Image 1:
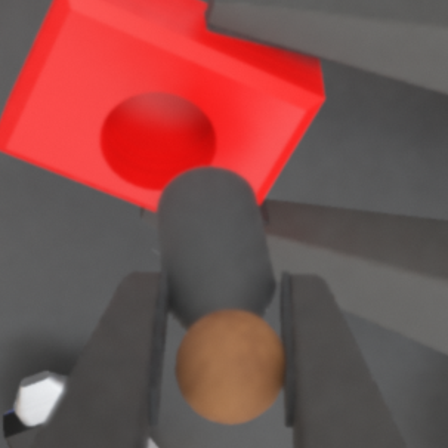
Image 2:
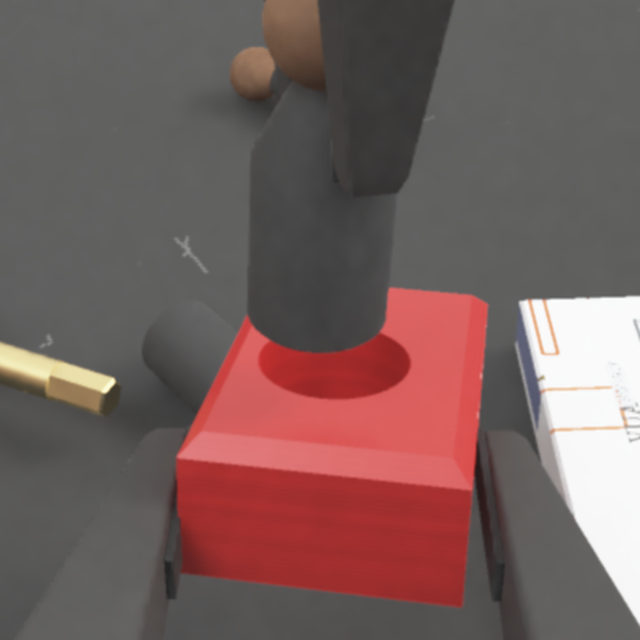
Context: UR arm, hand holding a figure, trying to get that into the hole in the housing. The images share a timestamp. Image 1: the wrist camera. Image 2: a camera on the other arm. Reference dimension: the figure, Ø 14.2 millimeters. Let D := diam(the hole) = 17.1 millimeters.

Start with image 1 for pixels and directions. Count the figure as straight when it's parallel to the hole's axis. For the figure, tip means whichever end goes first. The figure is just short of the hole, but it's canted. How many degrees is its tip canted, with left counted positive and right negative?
+7°
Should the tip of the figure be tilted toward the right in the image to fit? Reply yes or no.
yes
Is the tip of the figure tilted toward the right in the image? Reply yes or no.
no
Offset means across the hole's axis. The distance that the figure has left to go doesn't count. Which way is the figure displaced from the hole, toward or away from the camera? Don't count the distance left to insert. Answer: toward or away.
away
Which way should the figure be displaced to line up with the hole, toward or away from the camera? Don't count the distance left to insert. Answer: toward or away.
toward
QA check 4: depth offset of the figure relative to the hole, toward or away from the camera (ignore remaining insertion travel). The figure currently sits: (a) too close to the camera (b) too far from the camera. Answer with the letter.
b
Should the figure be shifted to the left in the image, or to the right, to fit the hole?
It should be shifted to the left.
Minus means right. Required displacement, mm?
7.7 mm
